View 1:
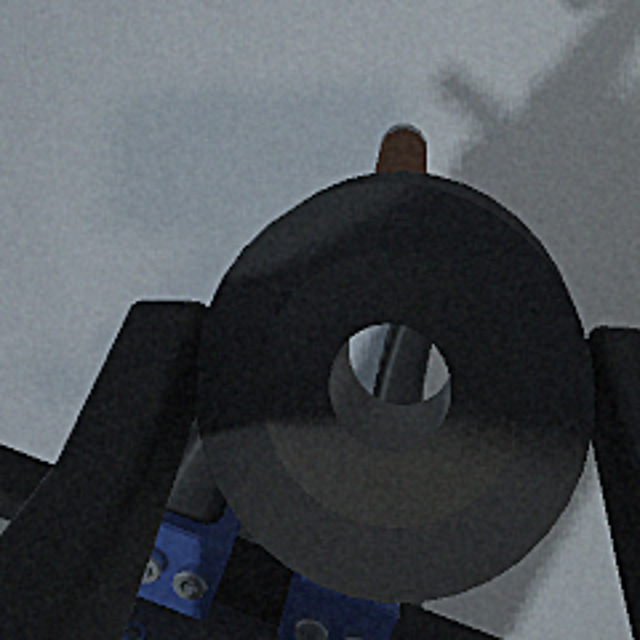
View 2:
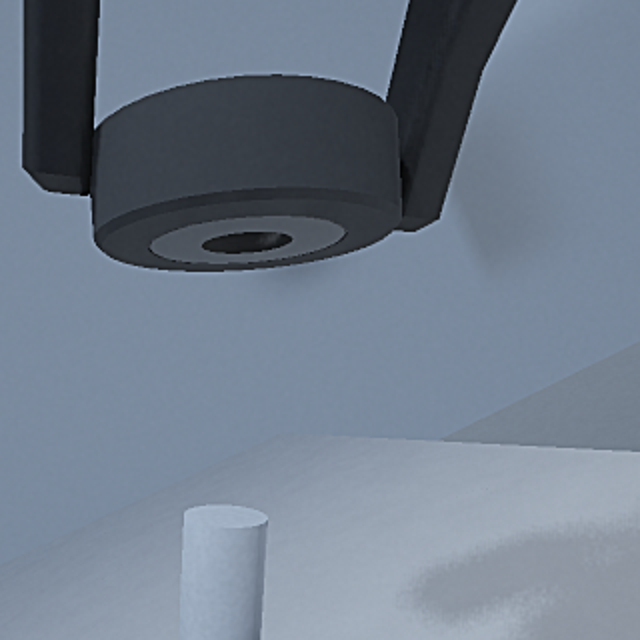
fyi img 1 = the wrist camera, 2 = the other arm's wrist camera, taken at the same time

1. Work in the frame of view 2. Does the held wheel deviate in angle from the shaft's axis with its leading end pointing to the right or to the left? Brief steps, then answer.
Leading end at [246, 243]
10 mm back along its center line: [241, 155]
If it were straight, that would be at [251, 153]
The difference has a component of 9.9 px to the left
At about 8.71 px/mm, that's 9.9 / 8.71 = 1.1 mm
Its rear end leans asin(1.1 / 10) = 6° that way, so its leading end points to the right
Answer: right
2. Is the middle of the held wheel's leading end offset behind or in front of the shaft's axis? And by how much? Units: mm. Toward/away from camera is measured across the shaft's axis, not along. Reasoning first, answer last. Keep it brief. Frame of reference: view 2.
View 2: leading end at [246, 243], shaft at [225, 515]
View 1: leading end at [401, 349], shaft at [393, 267]
Let g be the gap along the axis, d the offset away from view 2's camera, and s the offset to the right in view 2
s ≈ 0.8 mm
In view 2 it looks 31.4 mm out along the axis: 0.96 g + 0.26 d = 31.4
In view 1 it looks 7.7 mm out along the axis: 0.31 g - 0.91 d + 0.27 s = 7.7
Solving: g = 32.0 mm, d = 2.7 mm
Answer: behind, 2.7 mm
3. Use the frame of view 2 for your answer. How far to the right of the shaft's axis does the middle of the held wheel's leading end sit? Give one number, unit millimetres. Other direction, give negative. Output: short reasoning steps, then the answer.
Leading end at [246, 243], shaft at [225, 515]
Gap along the axis ≈ 31.8 mm
Pushed straight on, it lands at [233, 510]
Its miss has a component of 6.8 px to the right
Scale that way ≈ 8.33 px/mm
Offset = 6.8 / 8.33 = 0.8 mm
Answer: 0.8
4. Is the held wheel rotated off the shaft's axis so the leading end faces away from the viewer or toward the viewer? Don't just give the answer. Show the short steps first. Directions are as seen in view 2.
If it were straight, the held wheel would be seen about 99° from end-on
It's seen about 103° from end-on
Its rear end leans 103 - 99 = 4° away from the viewer, so its leading end points toward the viewer
Answer: toward
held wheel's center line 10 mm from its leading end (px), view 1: [390, 385]
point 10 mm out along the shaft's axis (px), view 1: [391, 292]
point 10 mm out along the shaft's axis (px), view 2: [230, 431]
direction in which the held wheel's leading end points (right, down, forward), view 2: [0.06, 1.00, 0.05]
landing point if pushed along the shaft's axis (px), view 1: [405, 251]
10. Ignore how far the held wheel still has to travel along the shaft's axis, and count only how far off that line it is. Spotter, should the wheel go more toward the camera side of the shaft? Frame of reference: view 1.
No
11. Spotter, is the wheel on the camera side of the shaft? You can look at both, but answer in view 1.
Yes
